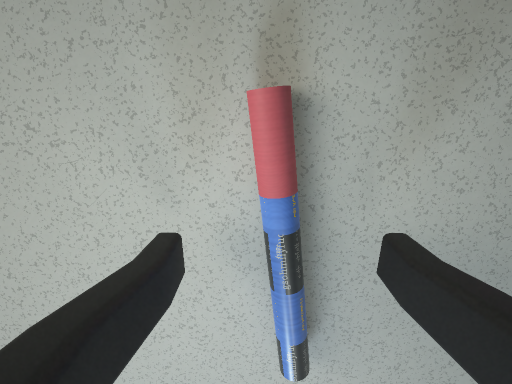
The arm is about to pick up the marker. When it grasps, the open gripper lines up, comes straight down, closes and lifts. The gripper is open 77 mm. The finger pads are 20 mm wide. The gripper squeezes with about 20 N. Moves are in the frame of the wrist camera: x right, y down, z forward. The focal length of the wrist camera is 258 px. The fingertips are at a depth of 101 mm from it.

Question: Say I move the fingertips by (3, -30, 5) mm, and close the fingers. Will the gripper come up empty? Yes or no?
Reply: No
